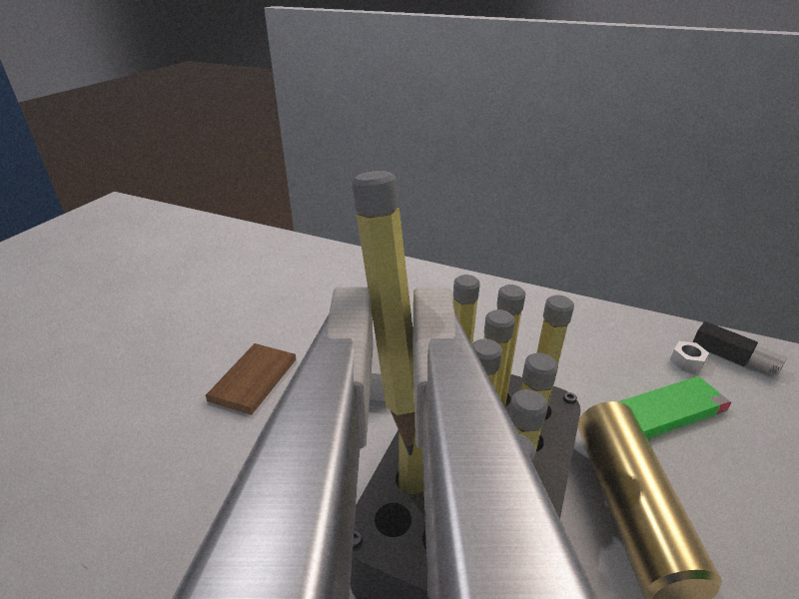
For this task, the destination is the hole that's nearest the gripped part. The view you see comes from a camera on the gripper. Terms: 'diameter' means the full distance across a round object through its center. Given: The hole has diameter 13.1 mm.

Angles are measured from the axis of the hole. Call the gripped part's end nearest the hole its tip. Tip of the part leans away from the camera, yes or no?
No

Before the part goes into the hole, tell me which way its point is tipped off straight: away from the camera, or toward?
Toward

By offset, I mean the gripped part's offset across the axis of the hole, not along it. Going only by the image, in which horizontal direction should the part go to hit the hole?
Leftward

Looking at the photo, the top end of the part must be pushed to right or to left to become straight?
right

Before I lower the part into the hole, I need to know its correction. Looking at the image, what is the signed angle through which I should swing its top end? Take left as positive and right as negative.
-6°

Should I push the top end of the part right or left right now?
Right

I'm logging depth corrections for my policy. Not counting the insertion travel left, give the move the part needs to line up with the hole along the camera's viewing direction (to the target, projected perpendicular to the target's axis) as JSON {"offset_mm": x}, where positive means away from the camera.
{"offset_mm": 2.3}
